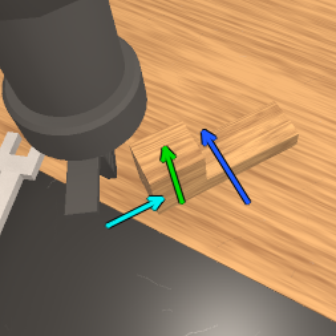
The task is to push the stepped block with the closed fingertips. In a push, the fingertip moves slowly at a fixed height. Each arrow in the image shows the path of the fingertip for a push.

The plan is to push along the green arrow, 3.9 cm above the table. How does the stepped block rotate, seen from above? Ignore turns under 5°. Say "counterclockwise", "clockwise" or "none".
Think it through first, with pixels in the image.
The push goes from [181, 201] to [165, 148].
In the image, it goes mostly up.
The center of mass is at [201, 157]. Projected to the push's height, it's at [199, 143].
The push's line passes left of the center of mass.
Pushing up, left of the center of mass, turns it clockwise.
Answer: clockwise
